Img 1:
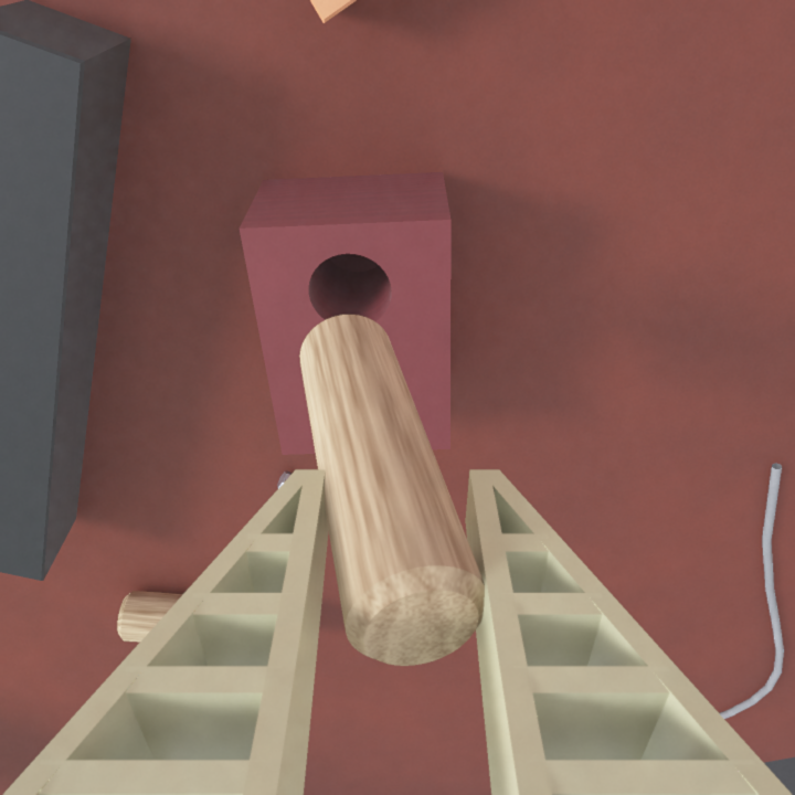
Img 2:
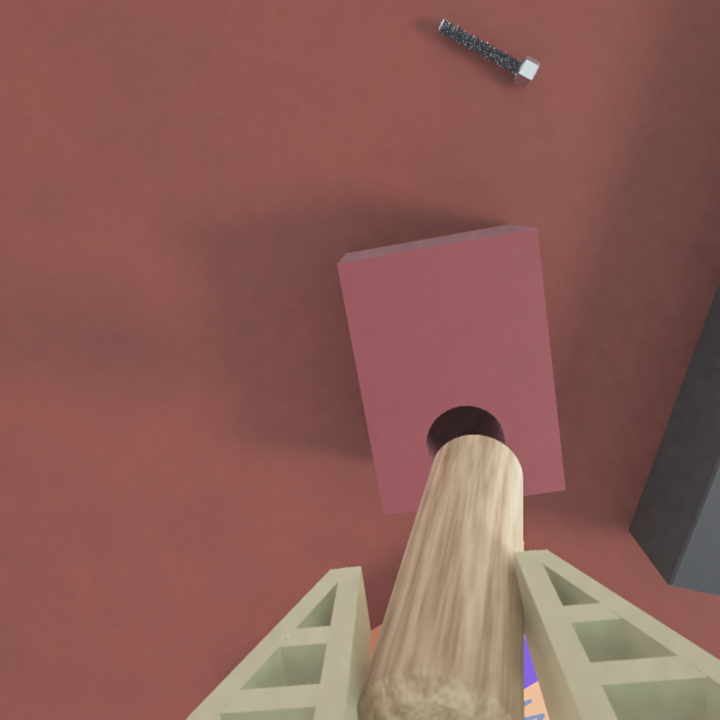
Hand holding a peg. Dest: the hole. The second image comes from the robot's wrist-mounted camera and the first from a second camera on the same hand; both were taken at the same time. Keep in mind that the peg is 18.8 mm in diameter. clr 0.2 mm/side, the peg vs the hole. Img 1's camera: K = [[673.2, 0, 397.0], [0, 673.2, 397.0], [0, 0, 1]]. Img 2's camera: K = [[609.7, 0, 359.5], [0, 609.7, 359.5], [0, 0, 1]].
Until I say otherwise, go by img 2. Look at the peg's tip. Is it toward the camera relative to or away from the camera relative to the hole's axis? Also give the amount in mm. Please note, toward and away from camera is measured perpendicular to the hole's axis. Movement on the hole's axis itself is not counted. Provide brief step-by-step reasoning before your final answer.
Img 2: leading end at [476, 472], hole at [465, 442]
Img 1: leading end at [344, 350], hole at [350, 292]
Let g be the gap along the axis, d the offset away from img 2's camera, and s the offset to the right in img 2
s ≈ 0.3 mm
In img 2 it looks 6.6 mm out along the axis: 0.39 g + 0.92 d = 6.6
In img 1 it looks 11.9 mm out along the axis: 0.46 g - 0.83 d + 0.31 s = 11.9
Solving: g = 21.9 mm, d = -2.1 mm
Answer: Toward, 2.1 mm
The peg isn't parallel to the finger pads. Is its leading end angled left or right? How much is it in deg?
Right, 12°
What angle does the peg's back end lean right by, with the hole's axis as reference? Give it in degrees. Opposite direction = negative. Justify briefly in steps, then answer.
Leading end at [476, 472]
50 mm back along its center line: [451, 637]
If it were straight, that would be at [529, 633]
The difference has a component of 75.9 px left
At about 7.53 px/mm, that's 75.9 / 7.53 = 10.1 mm
Its back end leans asin(10.1 / 50) = 12° that way, so its leading end points right
Answer: -12
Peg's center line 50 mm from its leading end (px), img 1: [392, 524]
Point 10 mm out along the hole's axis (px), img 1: [347, 313]
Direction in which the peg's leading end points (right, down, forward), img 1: [-0.20, -0.57, 0.80]
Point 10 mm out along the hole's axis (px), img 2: [470, 459]
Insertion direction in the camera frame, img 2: [0.05, -0.24, 0.97]
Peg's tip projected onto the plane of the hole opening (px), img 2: [464, 434]
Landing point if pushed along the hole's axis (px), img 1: [350, 300]
